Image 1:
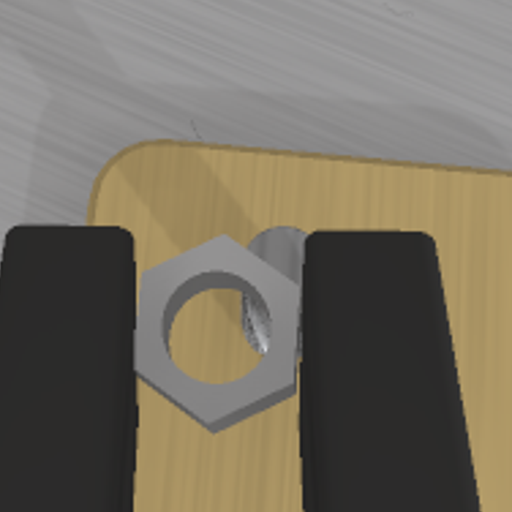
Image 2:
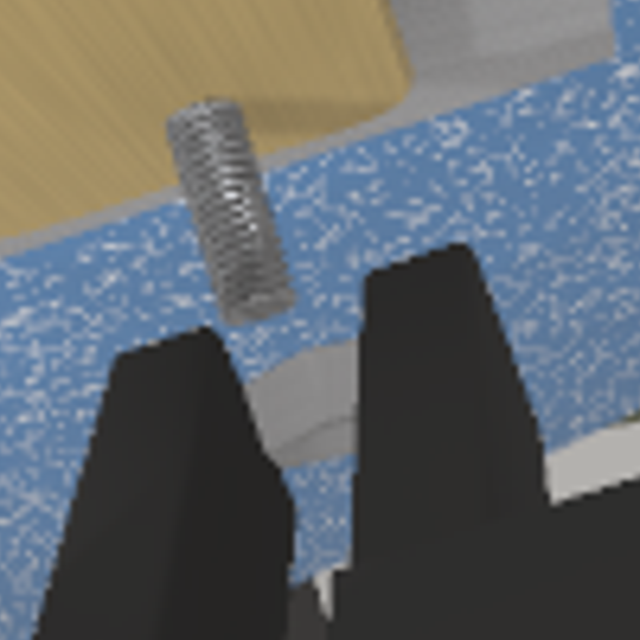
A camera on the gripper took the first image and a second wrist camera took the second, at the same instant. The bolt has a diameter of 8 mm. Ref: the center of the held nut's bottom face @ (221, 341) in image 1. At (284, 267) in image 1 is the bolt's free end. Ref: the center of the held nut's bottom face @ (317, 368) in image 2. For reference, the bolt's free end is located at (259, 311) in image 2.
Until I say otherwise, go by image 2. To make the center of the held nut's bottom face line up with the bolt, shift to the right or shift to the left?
Left

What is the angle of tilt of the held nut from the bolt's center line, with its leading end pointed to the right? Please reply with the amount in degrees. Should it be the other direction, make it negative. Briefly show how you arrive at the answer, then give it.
Leading end at (317, 368)
10 mm back along its center line: (352, 470)
If it were straight, that would be at (348, 473)
The difference has a component of 4.2 px to the right
At about 11.21 px/mm, that's 4.2 / 11.21 = 0.4 mm
Its rear end leans asin(0.4 / 10) = 2° that way, so its leading end points to the left
So: -2

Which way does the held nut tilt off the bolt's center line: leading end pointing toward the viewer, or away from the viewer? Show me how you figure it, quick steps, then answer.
If it were straight, the held nut would be seen about 77° from end-on
It's seen about 74° from end-on
Its rear end leans 77 - 74 = 3° toward the viewer, so its leading end points away from the viewer
So: Away

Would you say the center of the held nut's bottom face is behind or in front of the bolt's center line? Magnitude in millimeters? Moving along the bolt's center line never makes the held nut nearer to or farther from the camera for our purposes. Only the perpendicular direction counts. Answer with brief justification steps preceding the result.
Image 2: leading end at (317, 368), bolt at (259, 311)
Image 1: leading end at (221, 341), bolt at (284, 267)
Let g be the gap along the axis, d the offset away from image 2's camera, and s the offset to the right in image 2
s ≈ 3.6 mm
In image 2 it looks 6.4 mm out along the axis: 0.97 g + 0.26 d = 6.4
In image 1 it looks -6.3 mm out along the axis: 0.25 g + 0.96 d + 0.13 s = -6.3
Solving: g = 9.1 mm, d = -9.4 mm
So: In front, 9.4 mm
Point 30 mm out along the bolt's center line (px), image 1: (290, 163)
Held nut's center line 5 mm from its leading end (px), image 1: (217, 330)
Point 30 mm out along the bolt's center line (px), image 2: (348, 611)
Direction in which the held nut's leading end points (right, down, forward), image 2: [-0.33, -0.92, 0.23]
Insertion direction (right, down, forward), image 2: [-0.29, -0.94, 0.17]
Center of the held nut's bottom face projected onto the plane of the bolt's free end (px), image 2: (289, 274)
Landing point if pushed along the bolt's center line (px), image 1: (223, 364)

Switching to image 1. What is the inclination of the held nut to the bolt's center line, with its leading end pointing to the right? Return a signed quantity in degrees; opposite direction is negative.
3
